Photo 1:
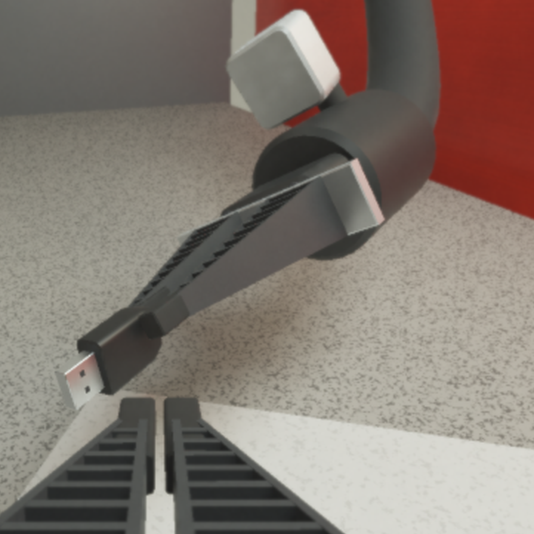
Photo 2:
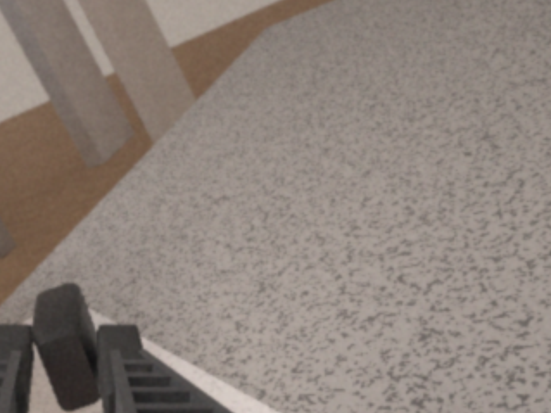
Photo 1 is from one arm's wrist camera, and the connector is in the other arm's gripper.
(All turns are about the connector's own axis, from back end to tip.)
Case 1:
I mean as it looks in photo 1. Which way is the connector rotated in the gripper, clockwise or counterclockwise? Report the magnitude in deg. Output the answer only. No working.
19° clockwise
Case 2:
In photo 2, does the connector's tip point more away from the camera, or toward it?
away
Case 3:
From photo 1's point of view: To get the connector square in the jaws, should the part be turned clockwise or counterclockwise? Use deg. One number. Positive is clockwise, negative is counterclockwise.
-19
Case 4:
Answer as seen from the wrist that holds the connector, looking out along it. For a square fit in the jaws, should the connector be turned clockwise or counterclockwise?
clockwise
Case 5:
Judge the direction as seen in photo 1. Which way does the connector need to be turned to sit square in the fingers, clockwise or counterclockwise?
counterclockwise
